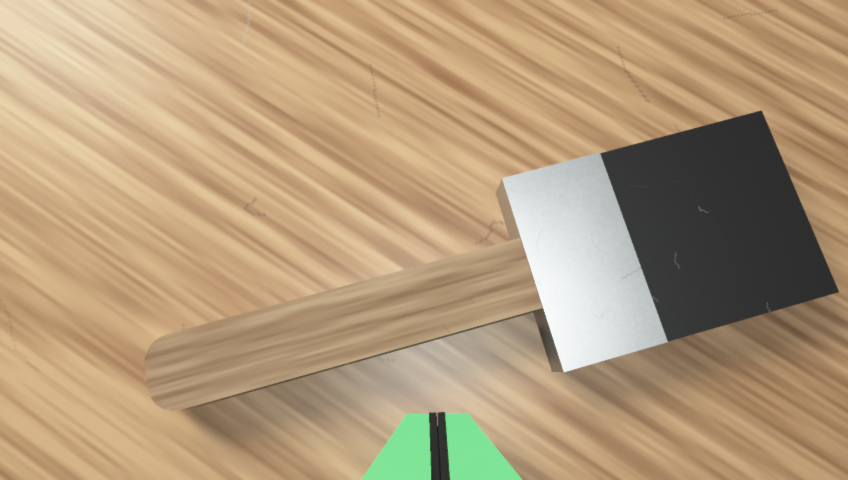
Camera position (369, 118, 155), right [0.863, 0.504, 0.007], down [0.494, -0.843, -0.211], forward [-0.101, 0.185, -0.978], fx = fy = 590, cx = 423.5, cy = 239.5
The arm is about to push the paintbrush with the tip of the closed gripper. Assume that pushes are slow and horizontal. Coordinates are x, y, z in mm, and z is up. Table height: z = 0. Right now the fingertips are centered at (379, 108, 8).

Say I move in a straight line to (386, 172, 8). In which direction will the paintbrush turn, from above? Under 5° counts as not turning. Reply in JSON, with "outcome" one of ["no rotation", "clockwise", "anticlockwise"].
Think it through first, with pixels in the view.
The push goes from (436, 426) to (583, 214).
In the view, it goes mostly up.
The center of mass is at (545, 271).
The push's line passes through the center of mass.
Pushing up, through the center of mass, slides it with almost no turn.
Answer: {"outcome": "no rotation"}

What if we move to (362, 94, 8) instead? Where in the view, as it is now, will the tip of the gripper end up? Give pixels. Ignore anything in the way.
(344, 441)

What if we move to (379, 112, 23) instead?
(449, 415)
